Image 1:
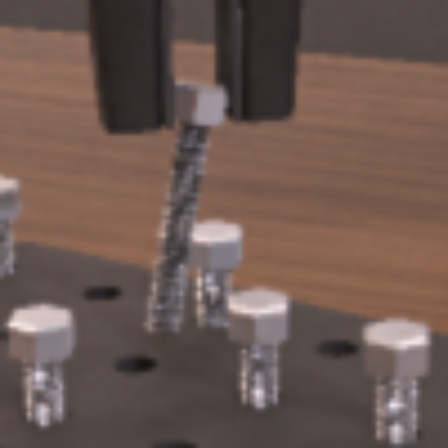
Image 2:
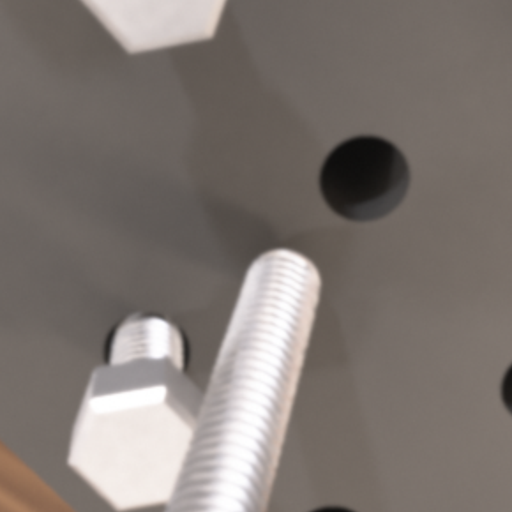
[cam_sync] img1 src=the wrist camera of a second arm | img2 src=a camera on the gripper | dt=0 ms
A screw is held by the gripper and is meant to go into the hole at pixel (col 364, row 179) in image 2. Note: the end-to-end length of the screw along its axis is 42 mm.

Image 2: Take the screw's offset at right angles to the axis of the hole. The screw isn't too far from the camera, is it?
Yes, it is.

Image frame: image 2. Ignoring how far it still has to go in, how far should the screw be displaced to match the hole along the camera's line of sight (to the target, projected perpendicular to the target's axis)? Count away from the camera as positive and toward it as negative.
-5.4 mm

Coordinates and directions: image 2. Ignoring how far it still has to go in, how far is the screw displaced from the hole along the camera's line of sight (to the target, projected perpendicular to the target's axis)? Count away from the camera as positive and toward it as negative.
+5.4 mm

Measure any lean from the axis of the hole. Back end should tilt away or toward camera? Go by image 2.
toward

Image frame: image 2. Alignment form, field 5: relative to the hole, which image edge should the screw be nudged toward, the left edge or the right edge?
Right edge

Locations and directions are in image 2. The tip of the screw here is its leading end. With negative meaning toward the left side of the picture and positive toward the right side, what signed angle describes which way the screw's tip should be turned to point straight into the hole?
-14°

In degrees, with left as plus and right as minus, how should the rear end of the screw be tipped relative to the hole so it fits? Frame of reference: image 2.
-14°
